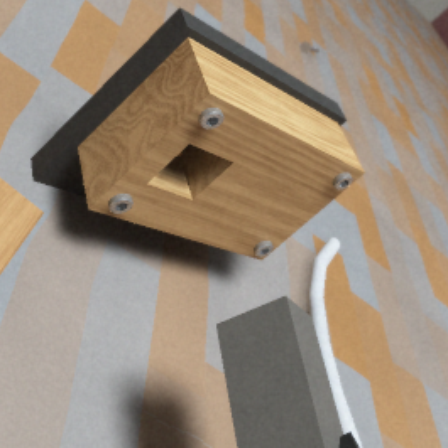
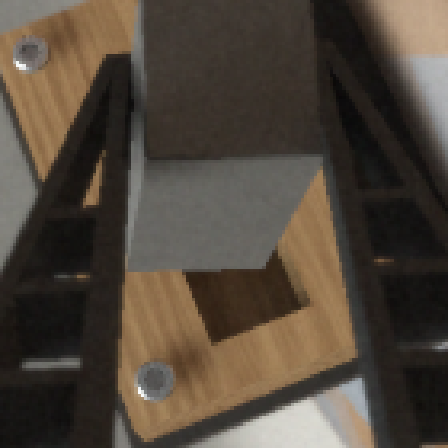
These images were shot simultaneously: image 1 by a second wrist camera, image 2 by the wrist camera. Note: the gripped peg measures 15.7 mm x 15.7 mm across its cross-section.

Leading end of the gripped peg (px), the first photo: (265, 319)
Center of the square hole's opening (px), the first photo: (191, 173)
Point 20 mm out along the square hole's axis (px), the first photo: (211, 236)
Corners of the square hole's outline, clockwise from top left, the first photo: (146, 183), (189, 143), (233, 162), (192, 199)
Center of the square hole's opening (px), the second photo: (241, 275)
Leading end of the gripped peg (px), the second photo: (191, 205)
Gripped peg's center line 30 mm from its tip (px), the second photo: (218, 112)
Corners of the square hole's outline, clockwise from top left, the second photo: (172, 246), (270, 207), (312, 304), (211, 345)
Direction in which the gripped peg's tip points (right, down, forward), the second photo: [-0.04, 0.37, 0.93]
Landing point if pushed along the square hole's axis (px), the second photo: (203, 279)
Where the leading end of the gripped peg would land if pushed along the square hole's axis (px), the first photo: (209, 161)

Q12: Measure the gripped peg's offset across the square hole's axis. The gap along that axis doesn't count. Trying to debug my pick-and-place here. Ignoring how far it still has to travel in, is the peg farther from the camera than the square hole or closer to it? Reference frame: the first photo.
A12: Closer

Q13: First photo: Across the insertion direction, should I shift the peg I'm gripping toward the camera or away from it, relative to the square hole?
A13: I should shift it away from the camera.

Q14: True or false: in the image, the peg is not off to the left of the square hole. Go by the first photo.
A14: True

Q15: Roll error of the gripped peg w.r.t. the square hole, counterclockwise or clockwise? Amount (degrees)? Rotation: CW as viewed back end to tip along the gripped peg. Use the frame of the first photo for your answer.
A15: Clockwise, 19 degrees

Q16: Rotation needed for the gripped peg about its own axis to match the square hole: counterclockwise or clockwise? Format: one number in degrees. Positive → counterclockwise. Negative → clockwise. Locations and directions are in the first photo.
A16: 19

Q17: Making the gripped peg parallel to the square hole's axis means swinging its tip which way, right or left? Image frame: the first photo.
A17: Left

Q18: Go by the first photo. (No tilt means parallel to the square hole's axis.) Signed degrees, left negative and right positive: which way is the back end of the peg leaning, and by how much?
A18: -7°

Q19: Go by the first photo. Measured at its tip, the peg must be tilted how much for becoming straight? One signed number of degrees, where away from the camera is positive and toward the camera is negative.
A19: +4°

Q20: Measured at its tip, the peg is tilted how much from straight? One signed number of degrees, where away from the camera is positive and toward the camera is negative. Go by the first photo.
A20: -4°
